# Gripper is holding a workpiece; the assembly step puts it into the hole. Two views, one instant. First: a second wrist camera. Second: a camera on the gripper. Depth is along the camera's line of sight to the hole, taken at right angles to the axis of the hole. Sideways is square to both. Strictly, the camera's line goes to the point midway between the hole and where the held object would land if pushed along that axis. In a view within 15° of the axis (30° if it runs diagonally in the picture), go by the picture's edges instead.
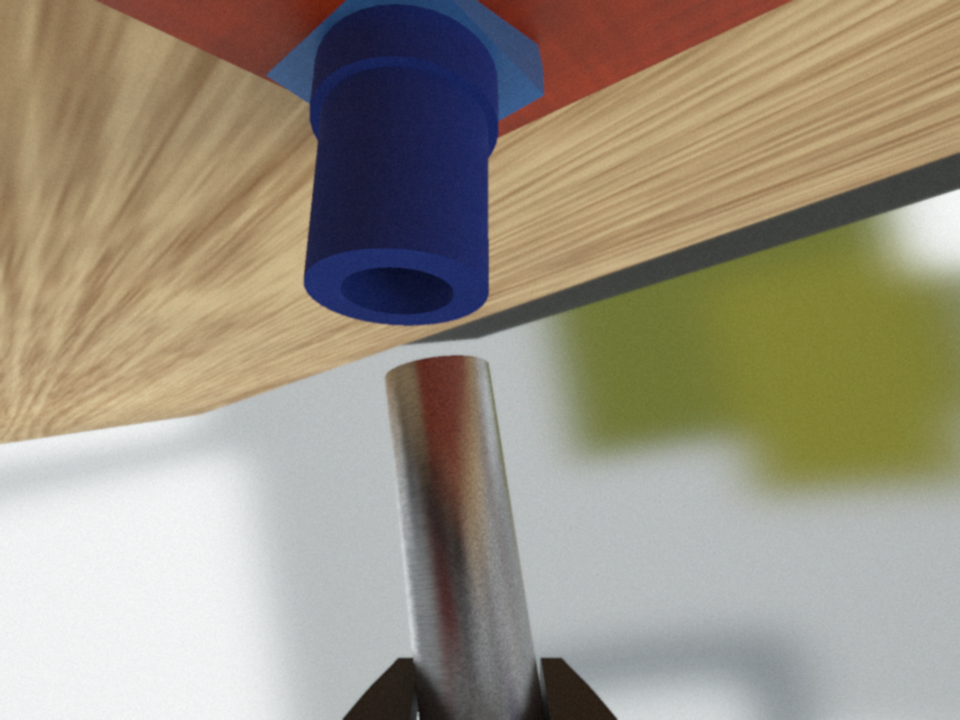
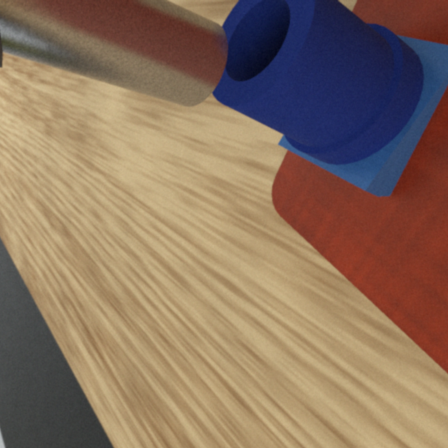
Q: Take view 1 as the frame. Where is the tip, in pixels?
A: (437, 372)
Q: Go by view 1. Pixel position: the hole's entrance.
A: (398, 293)
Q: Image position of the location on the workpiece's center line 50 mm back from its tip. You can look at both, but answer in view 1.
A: (477, 680)
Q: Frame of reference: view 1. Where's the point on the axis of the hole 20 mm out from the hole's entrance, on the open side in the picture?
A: (392, 406)
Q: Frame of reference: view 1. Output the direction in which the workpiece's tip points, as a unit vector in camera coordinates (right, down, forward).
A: [-0.15, -0.94, 0.29]
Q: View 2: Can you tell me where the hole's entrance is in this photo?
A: (255, 40)
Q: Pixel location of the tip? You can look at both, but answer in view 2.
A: (197, 65)
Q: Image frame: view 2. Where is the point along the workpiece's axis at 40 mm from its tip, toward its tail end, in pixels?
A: (46, 9)
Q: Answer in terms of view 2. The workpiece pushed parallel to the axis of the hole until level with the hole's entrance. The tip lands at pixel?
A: (231, 83)
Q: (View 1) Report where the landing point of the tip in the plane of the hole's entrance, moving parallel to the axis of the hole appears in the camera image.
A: (438, 311)
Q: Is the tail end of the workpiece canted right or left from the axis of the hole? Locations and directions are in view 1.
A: right
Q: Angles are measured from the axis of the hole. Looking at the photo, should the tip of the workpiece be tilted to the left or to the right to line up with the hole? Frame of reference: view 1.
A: To the right.
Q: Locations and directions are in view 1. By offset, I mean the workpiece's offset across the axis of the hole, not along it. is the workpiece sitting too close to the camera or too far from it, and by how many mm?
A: too far from the camera, 7.6 mm
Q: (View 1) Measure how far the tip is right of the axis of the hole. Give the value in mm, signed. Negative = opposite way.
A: 7.4
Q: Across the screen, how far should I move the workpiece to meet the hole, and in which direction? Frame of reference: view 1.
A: 7.4 mm to the left
